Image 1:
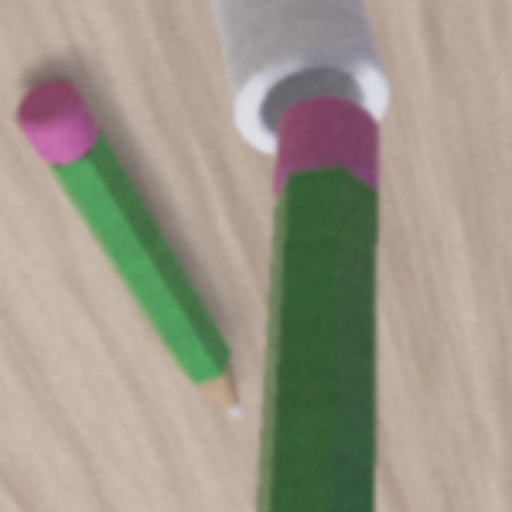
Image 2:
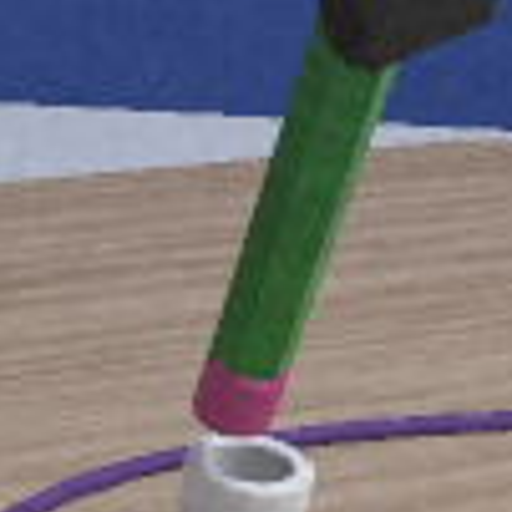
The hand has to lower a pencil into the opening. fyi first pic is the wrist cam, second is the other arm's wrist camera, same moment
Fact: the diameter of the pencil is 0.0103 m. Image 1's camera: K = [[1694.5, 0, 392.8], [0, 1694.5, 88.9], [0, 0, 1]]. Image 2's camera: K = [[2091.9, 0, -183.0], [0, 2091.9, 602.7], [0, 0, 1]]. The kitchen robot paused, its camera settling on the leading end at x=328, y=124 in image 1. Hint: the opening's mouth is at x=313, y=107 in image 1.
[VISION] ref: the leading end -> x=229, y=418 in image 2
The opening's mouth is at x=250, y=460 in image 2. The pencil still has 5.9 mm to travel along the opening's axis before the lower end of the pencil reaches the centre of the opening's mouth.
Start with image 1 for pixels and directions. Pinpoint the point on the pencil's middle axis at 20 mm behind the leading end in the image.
x=322, y=286

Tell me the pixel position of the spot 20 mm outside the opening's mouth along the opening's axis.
x=350, y=257

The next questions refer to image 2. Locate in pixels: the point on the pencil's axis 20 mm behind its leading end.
x=274, y=286

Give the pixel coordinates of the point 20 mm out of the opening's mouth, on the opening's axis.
x=278, y=315

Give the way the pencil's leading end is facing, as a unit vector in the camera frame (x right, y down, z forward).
[-0.13, 0.72, 0.68]

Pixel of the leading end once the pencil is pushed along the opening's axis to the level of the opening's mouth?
x=221, y=459

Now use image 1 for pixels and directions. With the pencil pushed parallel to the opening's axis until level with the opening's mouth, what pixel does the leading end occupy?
x=318, y=82

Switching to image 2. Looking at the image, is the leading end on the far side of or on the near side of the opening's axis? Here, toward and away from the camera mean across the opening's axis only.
near side

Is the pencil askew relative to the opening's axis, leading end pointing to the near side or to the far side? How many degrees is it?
10° to the far side

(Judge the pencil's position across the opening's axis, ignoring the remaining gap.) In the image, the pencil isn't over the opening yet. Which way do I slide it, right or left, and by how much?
Right, 3 mm

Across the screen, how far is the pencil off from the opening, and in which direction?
3 mm to the left

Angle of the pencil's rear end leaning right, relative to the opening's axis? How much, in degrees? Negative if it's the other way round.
6

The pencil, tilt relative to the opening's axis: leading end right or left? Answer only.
left
